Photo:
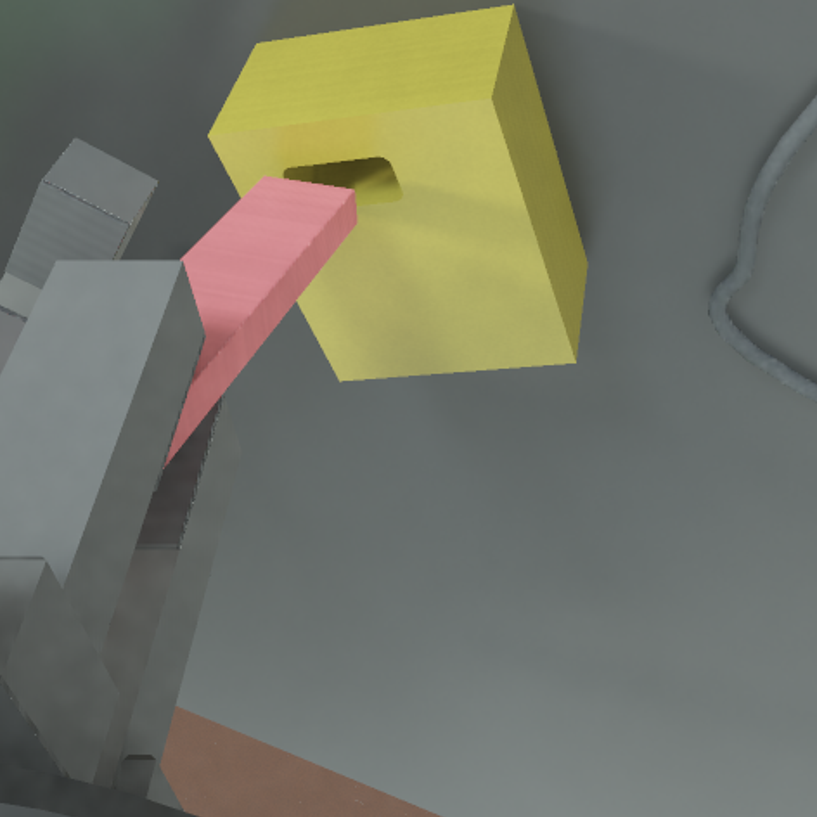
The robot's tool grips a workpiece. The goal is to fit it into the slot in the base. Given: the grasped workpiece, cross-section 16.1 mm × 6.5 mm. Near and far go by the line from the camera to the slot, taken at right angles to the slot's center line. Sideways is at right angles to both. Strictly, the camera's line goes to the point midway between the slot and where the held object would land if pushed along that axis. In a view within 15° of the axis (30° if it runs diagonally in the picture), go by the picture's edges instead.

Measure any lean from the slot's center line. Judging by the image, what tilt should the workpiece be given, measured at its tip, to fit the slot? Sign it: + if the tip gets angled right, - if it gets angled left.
-12°
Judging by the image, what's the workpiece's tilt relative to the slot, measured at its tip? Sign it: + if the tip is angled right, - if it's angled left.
12°
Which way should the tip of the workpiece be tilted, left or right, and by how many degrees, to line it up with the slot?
Left, 12 degrees
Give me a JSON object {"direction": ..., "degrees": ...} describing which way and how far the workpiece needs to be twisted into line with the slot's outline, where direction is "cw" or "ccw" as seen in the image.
{"direction": "ccw", "degrees": 13}
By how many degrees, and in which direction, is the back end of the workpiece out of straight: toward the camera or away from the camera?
7°, toward the camera
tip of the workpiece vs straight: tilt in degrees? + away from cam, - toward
+7°
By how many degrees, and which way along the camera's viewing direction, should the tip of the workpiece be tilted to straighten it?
7° toward the camera
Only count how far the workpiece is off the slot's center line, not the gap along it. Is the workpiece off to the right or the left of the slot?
It's off to the left.
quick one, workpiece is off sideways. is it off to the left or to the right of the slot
to the left
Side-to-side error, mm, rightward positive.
-4.0 mm
